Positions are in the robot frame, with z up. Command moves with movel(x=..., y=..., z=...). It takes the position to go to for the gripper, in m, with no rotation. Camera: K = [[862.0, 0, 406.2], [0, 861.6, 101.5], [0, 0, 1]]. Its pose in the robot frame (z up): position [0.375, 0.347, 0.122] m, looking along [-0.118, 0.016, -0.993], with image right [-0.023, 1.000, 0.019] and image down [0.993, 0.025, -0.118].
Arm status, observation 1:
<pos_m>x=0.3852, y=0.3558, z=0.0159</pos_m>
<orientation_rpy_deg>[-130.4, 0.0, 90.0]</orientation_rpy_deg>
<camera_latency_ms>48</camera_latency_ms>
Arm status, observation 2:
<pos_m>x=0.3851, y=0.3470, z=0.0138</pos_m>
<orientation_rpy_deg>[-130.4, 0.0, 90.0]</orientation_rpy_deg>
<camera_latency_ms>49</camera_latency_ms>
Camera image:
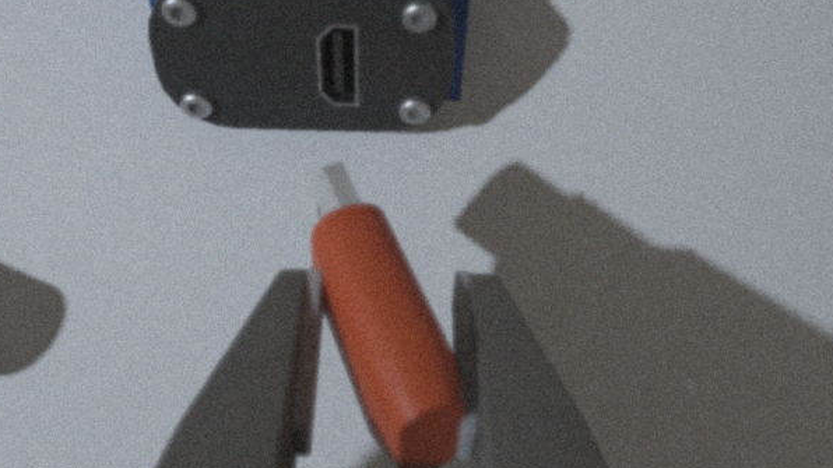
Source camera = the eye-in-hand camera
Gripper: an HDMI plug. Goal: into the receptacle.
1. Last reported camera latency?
49 ms
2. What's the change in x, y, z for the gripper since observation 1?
x=-0.0001, y=-0.0088, z=-0.0021
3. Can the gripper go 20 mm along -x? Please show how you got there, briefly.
Now at x=0.3851, y=0.3470, z=0.0138
Move by x=-0.0200, y=0.0000, z=0.0000
x: 0.3851 - 0.0200 = 0.3651
y: 0.3470 + 0.0000 = 0.3470
z: 0.0138 + 0.0000 = 0.0138
=> movel(x=0.3651, y=0.3470, z=0.0138)
